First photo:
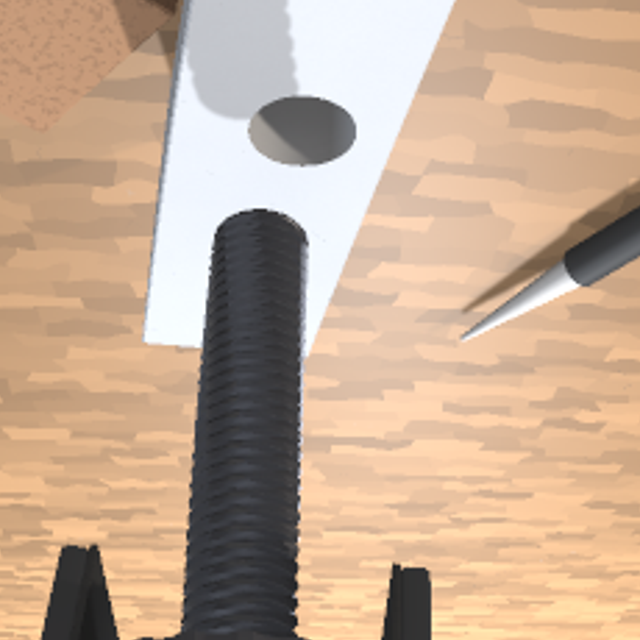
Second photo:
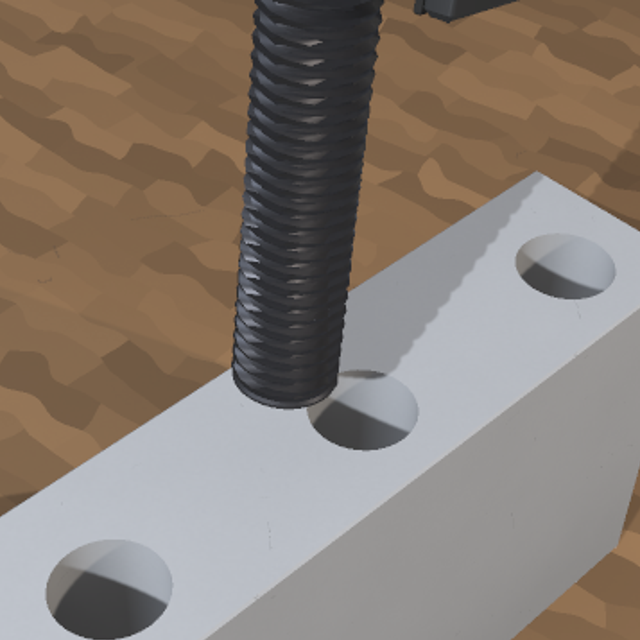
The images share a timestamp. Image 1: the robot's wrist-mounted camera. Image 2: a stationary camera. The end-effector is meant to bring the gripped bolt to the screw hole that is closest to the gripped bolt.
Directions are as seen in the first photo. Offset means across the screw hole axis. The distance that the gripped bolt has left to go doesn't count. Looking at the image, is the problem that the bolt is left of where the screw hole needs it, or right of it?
It's left of it.

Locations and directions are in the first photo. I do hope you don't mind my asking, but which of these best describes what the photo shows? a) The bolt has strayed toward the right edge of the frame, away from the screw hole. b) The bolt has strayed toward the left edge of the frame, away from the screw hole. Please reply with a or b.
b

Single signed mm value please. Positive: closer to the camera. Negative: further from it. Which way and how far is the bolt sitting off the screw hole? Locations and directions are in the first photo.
-12.4

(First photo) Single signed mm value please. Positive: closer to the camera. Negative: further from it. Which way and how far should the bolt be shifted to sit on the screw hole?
12.4

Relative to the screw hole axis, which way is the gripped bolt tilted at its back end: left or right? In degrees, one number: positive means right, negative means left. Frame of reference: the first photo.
-1

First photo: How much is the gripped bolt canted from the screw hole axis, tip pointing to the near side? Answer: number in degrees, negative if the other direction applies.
-7

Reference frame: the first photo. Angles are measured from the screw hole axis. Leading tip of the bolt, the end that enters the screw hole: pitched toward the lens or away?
Away

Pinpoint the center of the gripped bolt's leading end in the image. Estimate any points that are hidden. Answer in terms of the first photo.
[260, 239]

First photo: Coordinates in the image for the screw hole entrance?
[302, 132]

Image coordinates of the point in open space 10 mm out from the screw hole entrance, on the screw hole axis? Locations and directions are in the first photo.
[301, 179]

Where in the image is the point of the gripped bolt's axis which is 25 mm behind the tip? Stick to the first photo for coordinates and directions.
[252, 360]

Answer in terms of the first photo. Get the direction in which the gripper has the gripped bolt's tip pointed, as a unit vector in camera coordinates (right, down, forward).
[-0.02, -0.89, 0.46]

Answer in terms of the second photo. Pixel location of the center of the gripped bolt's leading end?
[284, 377]

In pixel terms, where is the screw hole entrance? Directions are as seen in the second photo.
[362, 409]

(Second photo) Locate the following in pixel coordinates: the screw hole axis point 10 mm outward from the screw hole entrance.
[365, 363]

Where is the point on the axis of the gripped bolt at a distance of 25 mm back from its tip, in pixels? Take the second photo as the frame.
[297, 235]

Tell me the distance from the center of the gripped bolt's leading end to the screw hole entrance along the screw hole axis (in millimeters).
13.0

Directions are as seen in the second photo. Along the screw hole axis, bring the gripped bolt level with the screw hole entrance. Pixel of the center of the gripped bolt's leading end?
[283, 437]

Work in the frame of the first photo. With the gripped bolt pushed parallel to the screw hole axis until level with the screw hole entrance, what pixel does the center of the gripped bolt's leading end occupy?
[263, 178]

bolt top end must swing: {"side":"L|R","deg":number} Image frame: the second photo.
{"side":"L","deg":3}

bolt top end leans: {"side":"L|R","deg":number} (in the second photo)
{"side":"R","deg":3}

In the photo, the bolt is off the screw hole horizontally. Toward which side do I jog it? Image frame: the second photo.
The right side

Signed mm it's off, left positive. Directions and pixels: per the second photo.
12.1 mm
